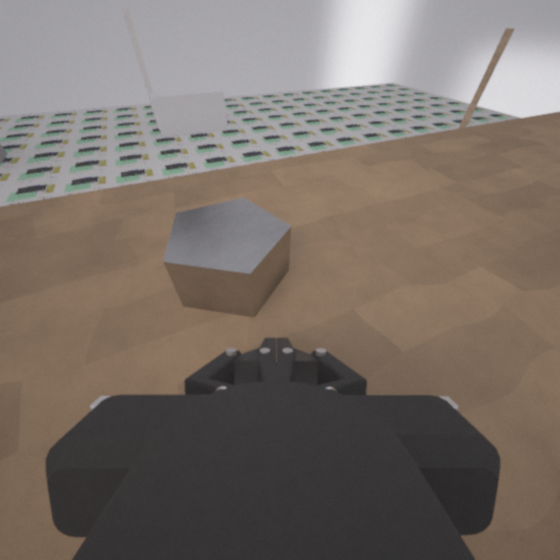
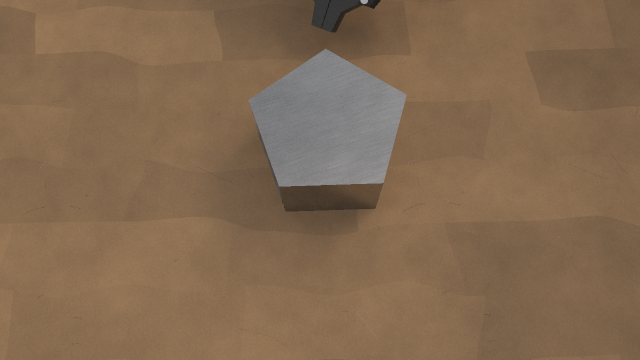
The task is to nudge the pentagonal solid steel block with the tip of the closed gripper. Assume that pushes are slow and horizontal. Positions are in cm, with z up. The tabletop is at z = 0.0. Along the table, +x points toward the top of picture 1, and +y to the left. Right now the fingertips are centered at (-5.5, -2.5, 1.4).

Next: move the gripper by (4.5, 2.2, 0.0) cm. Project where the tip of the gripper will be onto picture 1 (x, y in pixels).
(243, 286)

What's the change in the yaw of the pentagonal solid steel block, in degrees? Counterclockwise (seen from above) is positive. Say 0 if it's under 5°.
0

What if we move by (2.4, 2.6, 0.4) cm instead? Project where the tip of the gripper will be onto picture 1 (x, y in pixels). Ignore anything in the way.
(232, 308)

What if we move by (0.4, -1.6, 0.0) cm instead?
(304, 342)
